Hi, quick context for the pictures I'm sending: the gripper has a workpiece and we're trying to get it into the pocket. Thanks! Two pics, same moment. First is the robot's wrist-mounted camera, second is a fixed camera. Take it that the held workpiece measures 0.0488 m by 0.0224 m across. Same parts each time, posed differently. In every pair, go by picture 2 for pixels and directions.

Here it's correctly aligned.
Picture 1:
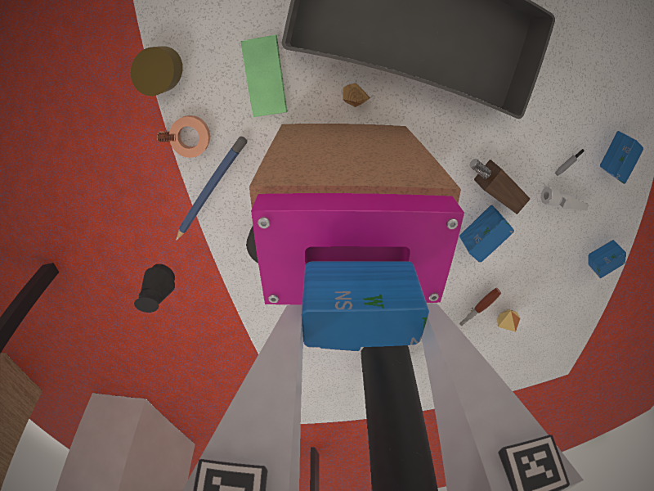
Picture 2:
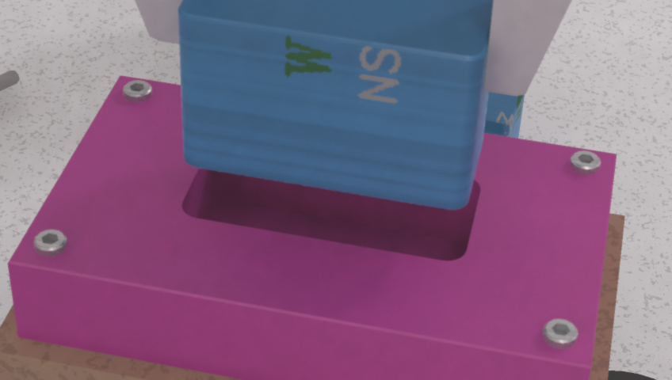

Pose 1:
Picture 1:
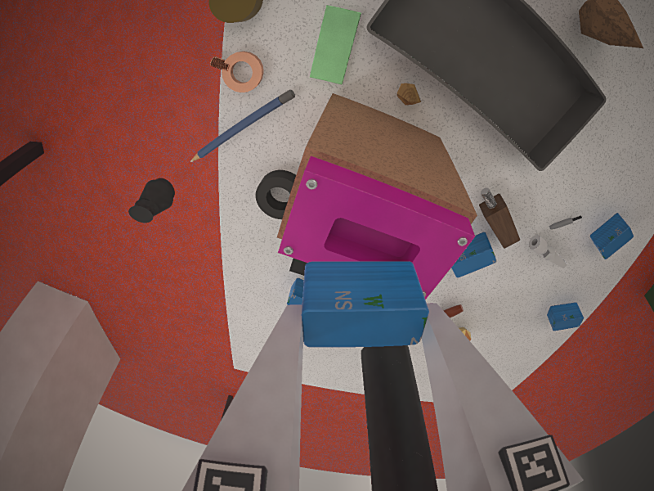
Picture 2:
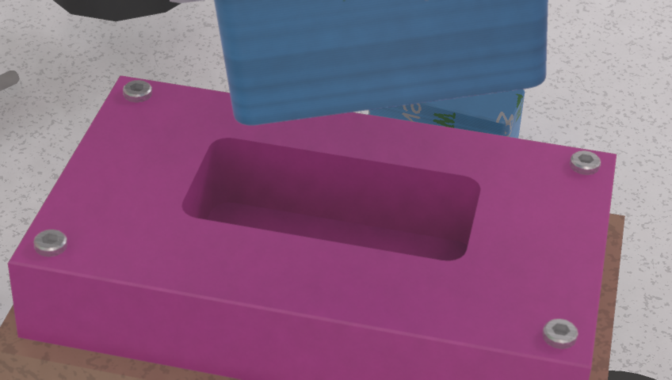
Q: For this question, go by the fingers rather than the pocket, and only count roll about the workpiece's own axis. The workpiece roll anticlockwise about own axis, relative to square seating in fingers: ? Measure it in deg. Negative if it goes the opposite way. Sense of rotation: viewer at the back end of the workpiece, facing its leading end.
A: 0
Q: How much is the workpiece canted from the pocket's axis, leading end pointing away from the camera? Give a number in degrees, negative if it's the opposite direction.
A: +6
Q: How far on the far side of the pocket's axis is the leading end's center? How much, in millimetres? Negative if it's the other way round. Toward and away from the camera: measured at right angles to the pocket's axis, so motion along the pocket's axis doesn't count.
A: -6
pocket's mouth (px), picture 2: (332, 196)
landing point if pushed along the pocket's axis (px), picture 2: (372, 219)
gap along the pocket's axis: 33 mm

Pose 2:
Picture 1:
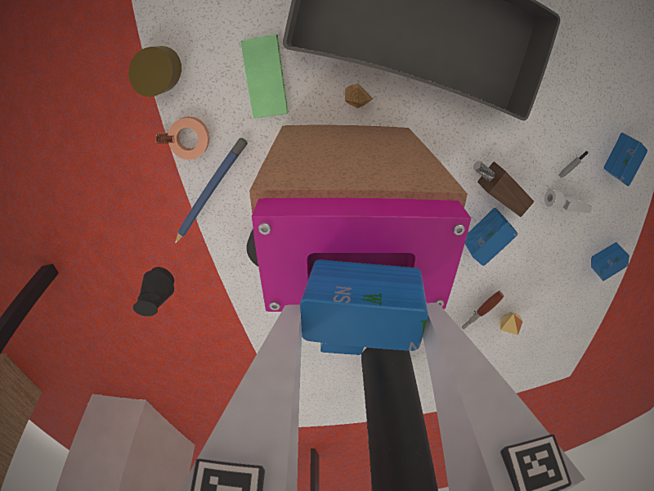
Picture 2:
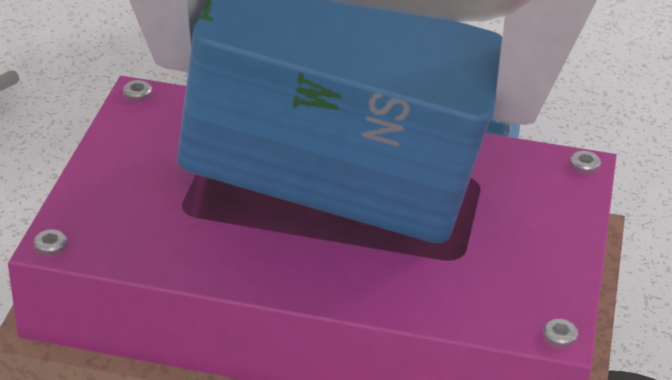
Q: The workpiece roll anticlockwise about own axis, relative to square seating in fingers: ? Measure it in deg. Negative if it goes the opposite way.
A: 0
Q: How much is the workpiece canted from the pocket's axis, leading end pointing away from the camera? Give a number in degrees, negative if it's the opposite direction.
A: +8
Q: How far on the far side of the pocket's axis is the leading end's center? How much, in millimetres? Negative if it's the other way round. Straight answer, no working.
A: +3
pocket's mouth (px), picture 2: (332, 196)
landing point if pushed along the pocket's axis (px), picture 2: (323, 186)
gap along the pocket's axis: 5 mm

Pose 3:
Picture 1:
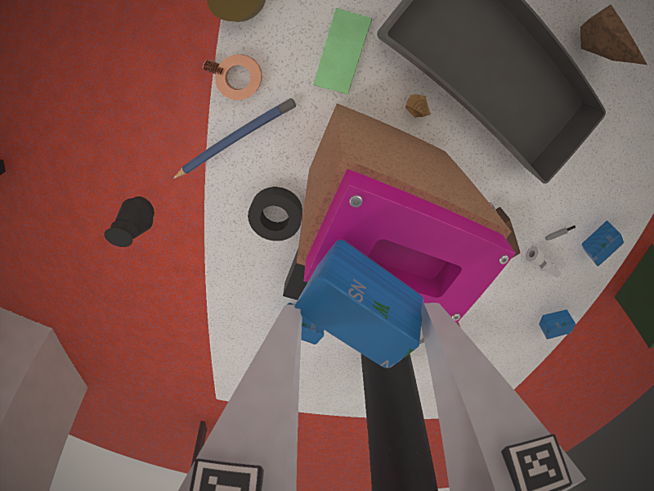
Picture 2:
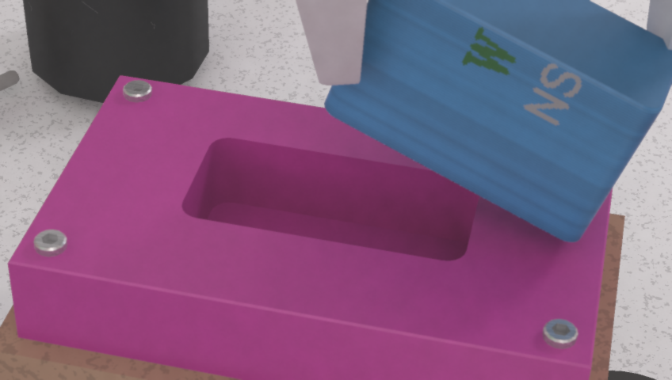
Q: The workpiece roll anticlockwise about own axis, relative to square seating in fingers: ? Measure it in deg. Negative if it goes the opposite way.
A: -31
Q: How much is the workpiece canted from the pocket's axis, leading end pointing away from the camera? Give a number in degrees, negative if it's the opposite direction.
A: +2
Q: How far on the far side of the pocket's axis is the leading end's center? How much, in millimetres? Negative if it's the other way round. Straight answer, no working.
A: +4
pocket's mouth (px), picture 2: (332, 196)
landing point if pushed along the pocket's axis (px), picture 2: (459, 192)
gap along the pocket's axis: 10 mm
